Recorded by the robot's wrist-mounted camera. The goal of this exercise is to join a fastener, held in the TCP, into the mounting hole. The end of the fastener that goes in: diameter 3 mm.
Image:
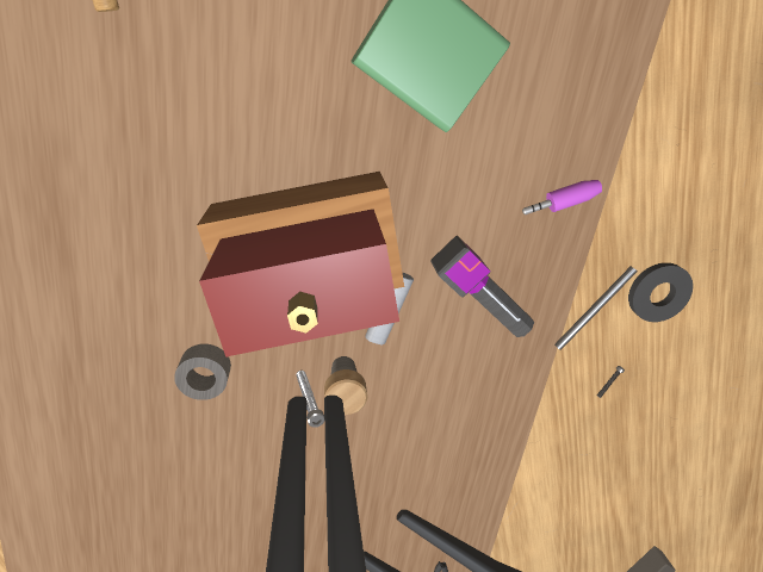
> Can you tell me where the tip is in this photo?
[300, 374]
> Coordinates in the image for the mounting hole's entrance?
[302, 319]
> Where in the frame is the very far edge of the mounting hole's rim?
[302, 325]
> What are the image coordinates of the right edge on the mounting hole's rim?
[309, 319]
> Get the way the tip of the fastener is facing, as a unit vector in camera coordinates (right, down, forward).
[-0.32, -0.42, 0.85]
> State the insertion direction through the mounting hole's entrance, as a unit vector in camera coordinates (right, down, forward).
[-0.11, -0.41, 0.90]
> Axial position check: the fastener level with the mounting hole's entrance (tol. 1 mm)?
no
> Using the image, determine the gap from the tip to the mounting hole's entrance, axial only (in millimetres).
22 mm
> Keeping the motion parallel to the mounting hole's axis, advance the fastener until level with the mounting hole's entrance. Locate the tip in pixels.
[302, 338]
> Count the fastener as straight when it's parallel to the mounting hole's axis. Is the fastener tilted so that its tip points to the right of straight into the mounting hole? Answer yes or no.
no
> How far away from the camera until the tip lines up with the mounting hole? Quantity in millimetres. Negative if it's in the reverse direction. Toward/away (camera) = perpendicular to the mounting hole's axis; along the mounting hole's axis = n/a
-7
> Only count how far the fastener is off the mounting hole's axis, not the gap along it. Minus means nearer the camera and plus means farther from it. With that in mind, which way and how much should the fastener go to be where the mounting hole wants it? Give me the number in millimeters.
-7 mm
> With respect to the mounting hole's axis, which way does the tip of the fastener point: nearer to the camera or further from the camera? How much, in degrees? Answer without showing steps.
nearer, 1°
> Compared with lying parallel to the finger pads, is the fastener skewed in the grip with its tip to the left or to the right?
left
